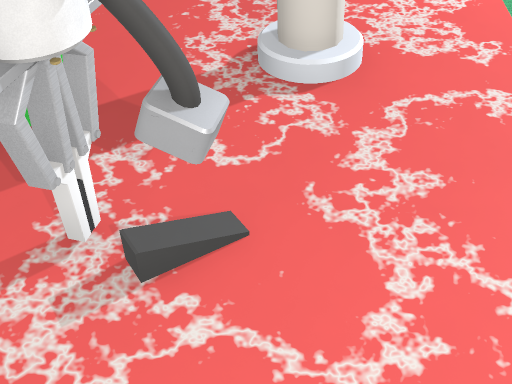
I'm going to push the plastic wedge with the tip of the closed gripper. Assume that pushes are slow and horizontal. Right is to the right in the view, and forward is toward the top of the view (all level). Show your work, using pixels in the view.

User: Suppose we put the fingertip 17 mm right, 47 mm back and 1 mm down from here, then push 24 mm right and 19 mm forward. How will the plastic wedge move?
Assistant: Center of mass: (173, 243)
Path: (98, 288) to (145, 262)
The line of the push goes through the center of mass.
That leaves almost no lever to turn it.
Answer: It slides along with almost no turn.
